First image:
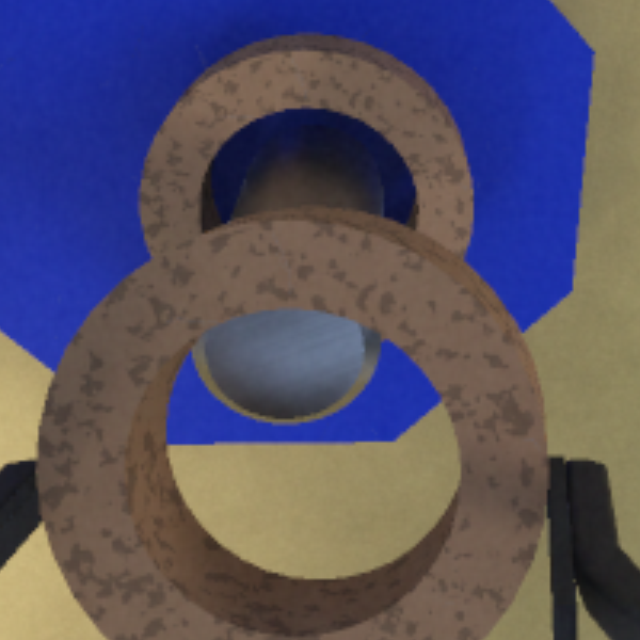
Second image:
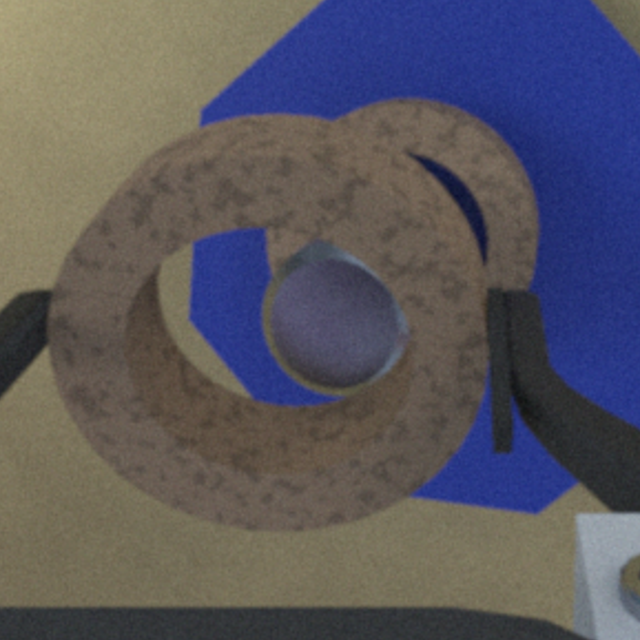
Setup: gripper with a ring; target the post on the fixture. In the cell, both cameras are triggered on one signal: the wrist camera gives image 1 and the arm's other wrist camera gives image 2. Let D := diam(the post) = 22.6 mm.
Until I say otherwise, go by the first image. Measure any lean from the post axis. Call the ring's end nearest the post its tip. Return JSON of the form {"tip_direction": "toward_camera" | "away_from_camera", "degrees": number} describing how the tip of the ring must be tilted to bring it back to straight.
{"tip_direction": "toward_camera", "degrees": 13}
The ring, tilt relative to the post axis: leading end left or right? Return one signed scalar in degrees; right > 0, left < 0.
10
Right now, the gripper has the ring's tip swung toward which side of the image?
Right
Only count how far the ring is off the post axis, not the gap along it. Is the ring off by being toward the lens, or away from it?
Away from the lens, 6 mm.
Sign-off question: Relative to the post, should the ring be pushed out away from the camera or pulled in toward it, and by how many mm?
In toward the camera, 6 mm
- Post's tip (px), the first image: (285, 351)
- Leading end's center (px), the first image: (316, 434)
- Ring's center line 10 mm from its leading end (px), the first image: (298, 465)
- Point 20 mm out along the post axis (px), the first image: (268, 447)
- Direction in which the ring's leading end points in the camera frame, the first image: [0.00, -0.08, 1.00]
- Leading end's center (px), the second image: (288, 297)
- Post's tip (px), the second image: (333, 324)
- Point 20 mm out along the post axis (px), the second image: (288, 381)
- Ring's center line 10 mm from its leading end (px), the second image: (273, 343)
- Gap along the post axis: 8 mm
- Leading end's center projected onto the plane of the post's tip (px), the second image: (307, 278)
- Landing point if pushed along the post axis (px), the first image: (321, 395)
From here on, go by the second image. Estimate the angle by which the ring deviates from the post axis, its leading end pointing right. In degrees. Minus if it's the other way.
-7
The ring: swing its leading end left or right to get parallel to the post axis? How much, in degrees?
Right, 7 degrees
